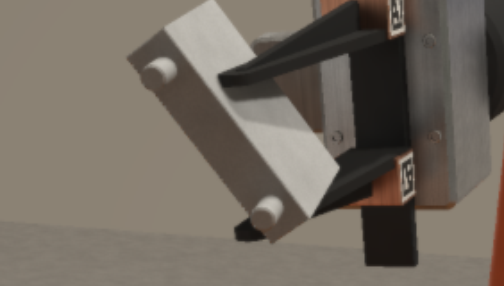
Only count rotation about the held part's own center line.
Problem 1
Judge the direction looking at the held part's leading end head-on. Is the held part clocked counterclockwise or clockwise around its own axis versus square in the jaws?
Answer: counterclockwise
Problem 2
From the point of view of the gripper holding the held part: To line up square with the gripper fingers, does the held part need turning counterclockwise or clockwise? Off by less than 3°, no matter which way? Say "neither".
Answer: counterclockwise
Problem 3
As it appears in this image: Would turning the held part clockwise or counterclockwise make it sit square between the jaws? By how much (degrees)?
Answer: 32° clockwise
